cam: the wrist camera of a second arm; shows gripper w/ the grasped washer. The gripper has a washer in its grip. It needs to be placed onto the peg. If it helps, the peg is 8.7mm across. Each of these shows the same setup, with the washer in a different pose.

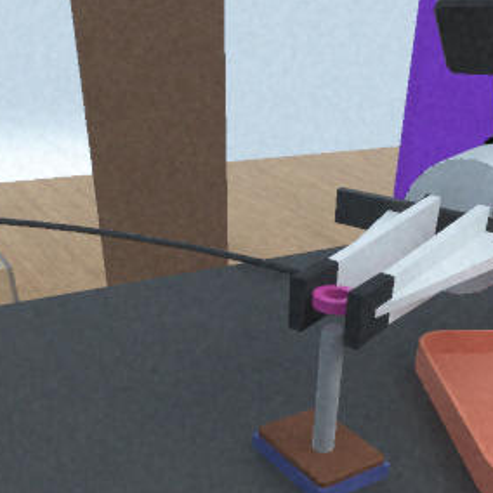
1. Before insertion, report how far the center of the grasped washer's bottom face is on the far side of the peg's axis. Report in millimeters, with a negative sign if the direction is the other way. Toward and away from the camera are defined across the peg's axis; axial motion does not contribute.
0.0
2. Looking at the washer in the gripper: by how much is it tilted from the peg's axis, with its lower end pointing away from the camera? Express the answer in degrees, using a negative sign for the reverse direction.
0
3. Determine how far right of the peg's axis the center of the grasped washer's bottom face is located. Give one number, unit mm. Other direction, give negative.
0.0
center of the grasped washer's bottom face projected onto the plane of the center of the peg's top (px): (333, 327)

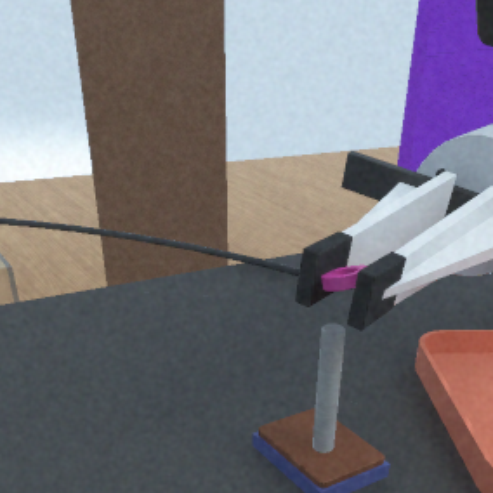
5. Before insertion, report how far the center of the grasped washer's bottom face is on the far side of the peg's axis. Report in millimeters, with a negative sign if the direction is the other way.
-3.1
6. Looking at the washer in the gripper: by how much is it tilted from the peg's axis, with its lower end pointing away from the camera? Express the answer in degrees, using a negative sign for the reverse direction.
-9
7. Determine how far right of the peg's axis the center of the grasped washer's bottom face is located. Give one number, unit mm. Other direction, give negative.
3.2
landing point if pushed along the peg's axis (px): (342, 332)

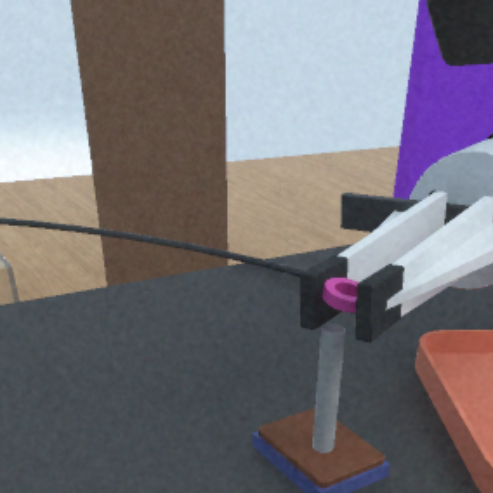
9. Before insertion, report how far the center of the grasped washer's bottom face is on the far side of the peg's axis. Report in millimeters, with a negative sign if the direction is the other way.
-2.0
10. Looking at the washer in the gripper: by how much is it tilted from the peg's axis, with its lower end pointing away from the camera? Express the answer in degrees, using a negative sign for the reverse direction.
5
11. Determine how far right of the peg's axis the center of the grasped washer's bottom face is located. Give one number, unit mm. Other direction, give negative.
3.1
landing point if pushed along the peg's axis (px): (342, 331)

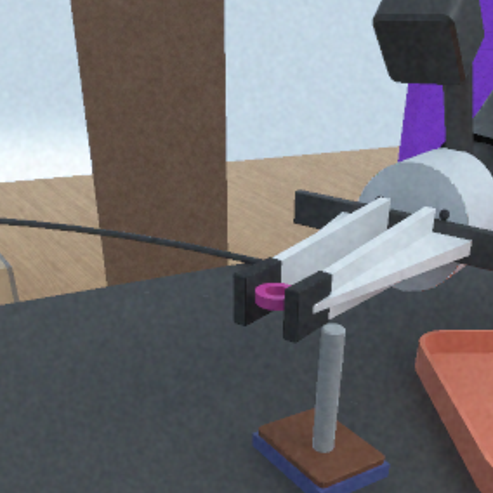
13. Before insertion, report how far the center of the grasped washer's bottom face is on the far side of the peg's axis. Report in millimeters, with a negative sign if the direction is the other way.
13.9
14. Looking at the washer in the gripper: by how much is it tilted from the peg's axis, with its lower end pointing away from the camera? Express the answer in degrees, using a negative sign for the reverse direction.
0
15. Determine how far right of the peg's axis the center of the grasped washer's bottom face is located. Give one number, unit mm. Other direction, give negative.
-21.2
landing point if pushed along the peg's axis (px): (276, 308)

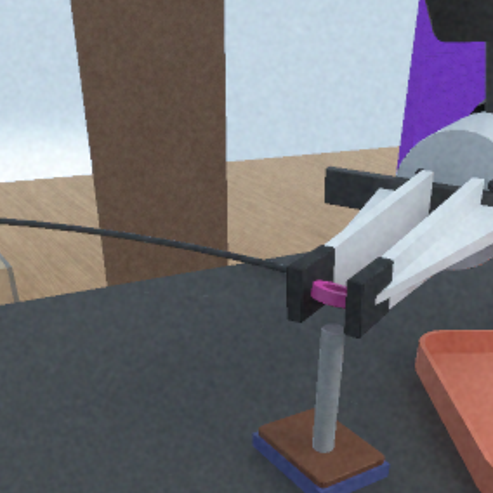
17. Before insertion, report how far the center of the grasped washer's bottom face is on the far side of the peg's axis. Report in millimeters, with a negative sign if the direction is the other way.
-4.2
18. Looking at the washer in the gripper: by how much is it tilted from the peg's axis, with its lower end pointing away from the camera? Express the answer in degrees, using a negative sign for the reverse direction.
-9
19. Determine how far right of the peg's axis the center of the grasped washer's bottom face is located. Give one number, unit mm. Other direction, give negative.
-0.9
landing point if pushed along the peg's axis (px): (330, 332)
